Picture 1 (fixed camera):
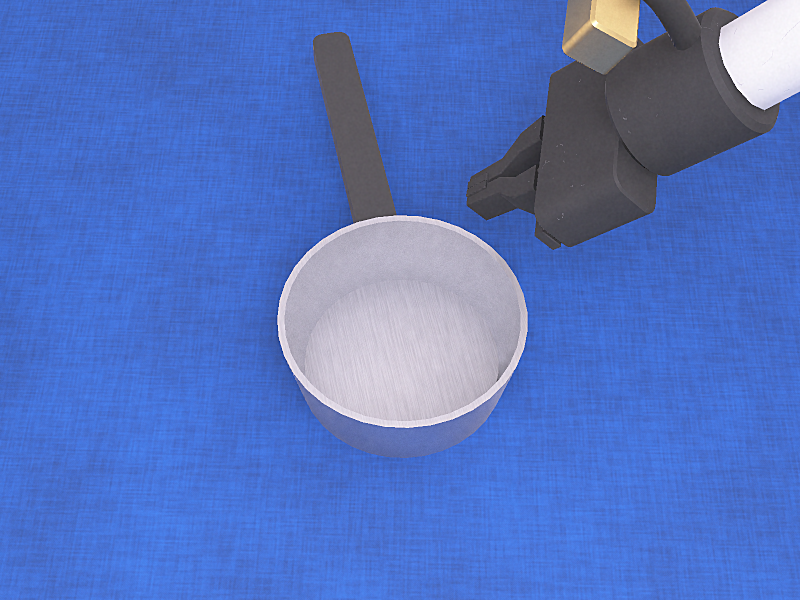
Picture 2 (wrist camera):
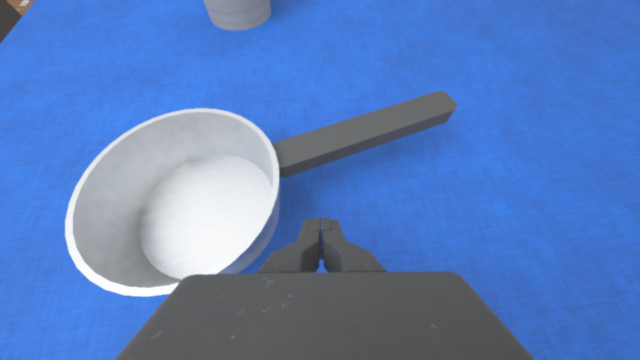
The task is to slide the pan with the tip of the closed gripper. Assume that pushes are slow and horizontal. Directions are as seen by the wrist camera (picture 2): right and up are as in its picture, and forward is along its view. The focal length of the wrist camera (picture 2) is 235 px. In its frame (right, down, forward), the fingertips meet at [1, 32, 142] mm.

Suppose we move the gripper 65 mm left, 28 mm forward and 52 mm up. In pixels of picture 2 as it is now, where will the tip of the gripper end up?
[230, 151]

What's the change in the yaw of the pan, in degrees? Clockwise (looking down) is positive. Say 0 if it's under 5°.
-20

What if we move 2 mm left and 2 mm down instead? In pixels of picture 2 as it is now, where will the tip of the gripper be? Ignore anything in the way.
[317, 235]

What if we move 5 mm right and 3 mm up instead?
[329, 226]
